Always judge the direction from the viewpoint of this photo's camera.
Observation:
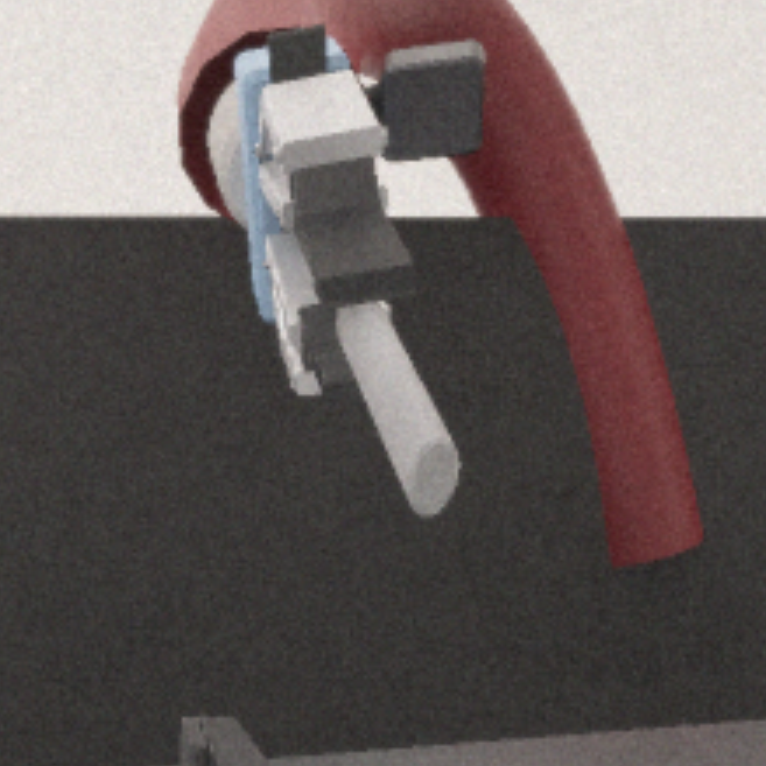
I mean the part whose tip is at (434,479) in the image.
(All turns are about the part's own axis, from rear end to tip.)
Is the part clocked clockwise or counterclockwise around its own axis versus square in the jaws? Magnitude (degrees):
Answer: clockwise, 8 degrees
